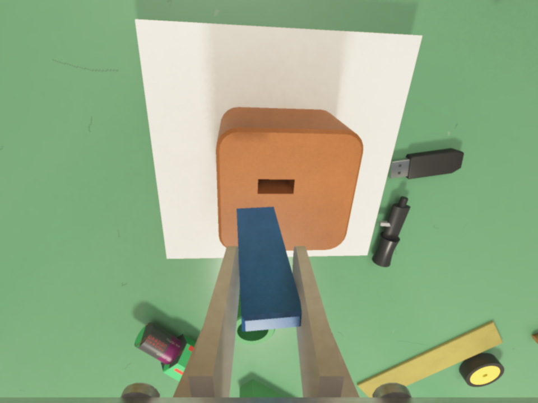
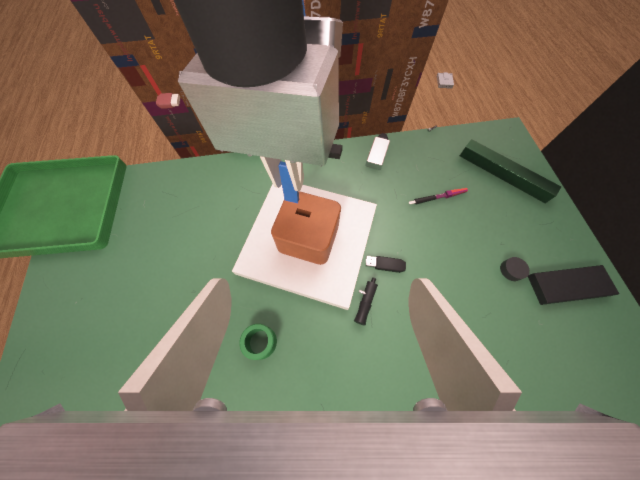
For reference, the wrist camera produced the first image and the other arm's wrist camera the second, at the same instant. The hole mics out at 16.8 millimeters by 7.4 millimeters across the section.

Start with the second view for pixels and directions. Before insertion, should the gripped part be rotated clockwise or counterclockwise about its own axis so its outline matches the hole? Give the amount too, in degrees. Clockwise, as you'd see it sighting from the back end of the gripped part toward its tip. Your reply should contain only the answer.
clockwise, 3°

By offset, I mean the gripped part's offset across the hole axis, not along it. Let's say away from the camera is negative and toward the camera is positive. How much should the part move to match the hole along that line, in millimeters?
+4.0 mm

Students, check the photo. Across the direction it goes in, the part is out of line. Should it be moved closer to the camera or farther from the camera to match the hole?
Closer

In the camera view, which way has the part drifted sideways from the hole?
To the left

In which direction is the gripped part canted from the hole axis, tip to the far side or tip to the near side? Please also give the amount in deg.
near side, 1°

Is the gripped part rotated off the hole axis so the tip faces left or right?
left

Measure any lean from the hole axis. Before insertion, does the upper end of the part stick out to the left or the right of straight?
right

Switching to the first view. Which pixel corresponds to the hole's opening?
(276, 186)

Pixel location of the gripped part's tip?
(255, 212)

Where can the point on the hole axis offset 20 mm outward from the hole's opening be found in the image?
(281, 207)

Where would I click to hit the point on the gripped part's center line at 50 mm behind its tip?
(270, 308)

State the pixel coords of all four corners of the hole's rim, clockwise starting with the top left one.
(258, 179), (294, 179), (293, 194), (257, 193)

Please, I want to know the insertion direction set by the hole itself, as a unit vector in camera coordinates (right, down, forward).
[-0.09, -0.47, 0.88]

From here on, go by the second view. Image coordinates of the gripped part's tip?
(291, 200)

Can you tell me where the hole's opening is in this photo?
(303, 212)

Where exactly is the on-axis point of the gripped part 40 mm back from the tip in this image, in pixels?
(288, 175)

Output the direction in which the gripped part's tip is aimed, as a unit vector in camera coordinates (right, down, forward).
[-0.03, 0.42, 0.91]

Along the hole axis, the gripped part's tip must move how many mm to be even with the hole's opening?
21.8 mm

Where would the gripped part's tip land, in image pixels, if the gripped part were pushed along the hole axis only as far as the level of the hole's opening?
(293, 211)

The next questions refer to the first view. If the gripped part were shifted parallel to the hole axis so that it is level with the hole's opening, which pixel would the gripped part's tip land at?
(252, 188)

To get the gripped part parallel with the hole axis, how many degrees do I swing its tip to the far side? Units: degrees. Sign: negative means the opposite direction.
-1

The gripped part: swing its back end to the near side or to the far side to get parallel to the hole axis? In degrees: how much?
far side, 1°
